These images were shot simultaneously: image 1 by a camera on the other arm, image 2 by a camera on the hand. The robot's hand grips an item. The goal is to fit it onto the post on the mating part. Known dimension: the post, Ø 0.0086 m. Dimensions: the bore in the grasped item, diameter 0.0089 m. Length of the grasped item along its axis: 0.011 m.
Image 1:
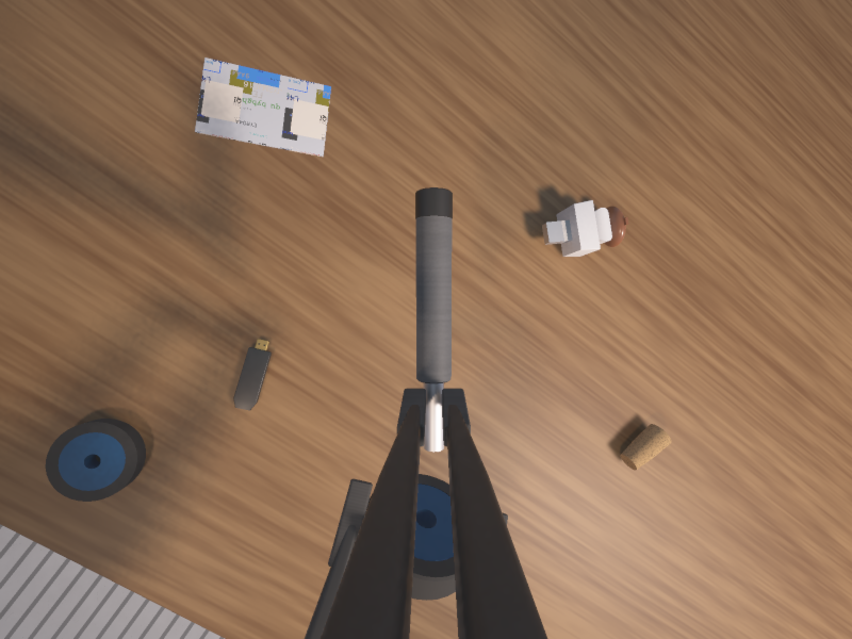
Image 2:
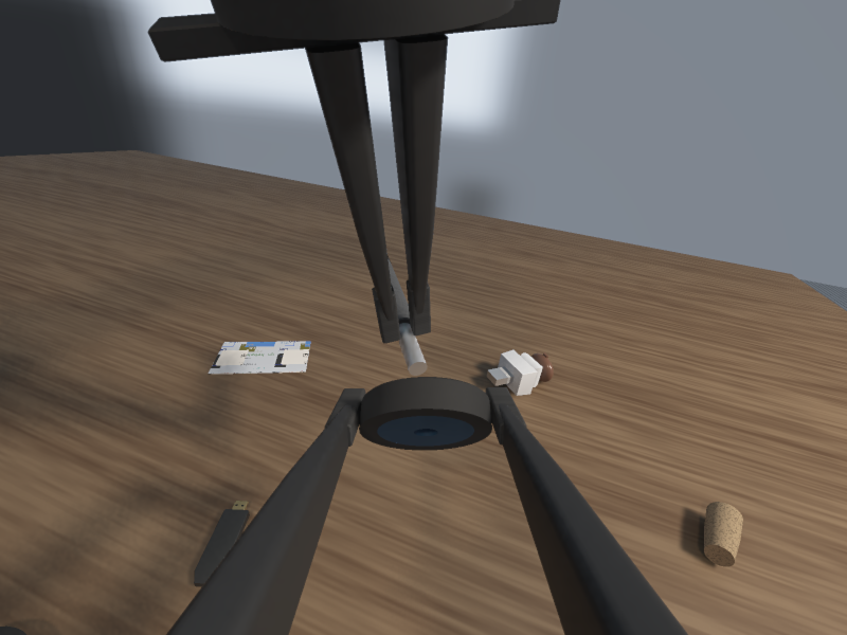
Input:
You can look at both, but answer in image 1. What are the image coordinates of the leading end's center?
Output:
[426, 518]

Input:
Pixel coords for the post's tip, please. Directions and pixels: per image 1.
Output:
[433, 447]

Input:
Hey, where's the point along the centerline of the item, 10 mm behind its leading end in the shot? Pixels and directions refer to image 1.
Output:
[419, 535]

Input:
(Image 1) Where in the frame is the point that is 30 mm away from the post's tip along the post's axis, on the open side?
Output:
[433, 516]

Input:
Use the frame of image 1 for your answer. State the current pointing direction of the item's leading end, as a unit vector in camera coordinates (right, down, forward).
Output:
[0.28, -0.89, -0.37]

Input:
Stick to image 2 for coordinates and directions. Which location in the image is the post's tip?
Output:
[418, 368]

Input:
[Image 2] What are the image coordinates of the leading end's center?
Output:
[425, 403]

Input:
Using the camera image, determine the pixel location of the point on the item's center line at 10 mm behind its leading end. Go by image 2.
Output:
[425, 429]

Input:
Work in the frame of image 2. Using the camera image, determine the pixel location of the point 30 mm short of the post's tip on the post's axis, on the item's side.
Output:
[437, 422]

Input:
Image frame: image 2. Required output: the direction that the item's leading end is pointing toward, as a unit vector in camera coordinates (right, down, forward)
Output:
[-0.01, -0.83, 0.55]

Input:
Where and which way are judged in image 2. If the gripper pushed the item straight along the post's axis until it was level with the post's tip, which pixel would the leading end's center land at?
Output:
[409, 357]

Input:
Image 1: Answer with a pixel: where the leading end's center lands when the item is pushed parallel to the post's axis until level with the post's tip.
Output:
[425, 456]

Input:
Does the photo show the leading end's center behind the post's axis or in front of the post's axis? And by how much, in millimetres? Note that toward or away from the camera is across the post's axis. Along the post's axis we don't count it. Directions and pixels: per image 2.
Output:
8.5 mm in front

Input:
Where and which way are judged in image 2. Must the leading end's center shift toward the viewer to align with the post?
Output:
no

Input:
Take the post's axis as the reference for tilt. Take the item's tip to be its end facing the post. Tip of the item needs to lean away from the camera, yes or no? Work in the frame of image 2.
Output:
Yes
